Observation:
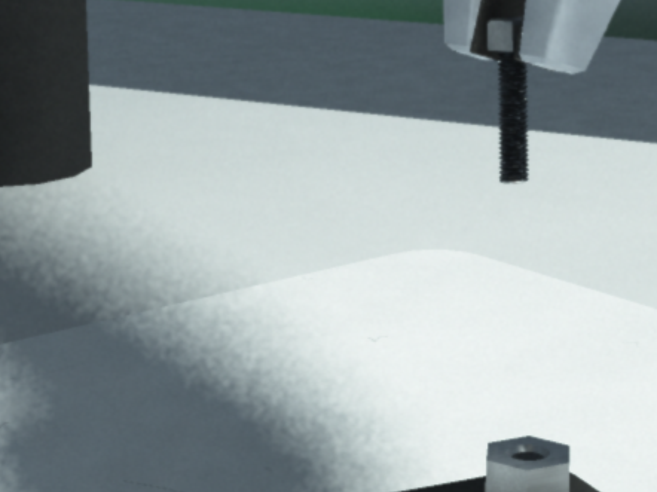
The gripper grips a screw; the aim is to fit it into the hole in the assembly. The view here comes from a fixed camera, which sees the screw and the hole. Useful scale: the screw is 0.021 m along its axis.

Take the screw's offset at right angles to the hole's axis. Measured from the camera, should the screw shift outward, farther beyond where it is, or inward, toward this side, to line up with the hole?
Outward
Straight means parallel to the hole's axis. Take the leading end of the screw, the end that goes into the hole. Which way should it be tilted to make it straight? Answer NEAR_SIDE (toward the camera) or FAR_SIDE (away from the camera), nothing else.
FAR_SIDE
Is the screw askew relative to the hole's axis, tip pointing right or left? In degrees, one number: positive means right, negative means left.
+1
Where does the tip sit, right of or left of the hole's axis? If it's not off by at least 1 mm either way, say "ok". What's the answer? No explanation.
Left
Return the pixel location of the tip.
(514, 181)
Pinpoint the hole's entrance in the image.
(528, 452)
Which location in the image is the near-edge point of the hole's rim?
(528, 458)
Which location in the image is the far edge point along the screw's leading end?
(514, 178)
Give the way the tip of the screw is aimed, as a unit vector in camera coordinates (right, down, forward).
[0.03, 0.98, 0.21]
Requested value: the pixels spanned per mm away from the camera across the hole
2.7
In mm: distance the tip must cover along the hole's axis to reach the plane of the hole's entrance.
39 mm
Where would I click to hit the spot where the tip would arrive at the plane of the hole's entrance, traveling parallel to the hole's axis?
(510, 459)
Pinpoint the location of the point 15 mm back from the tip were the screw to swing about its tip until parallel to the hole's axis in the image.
(515, 67)
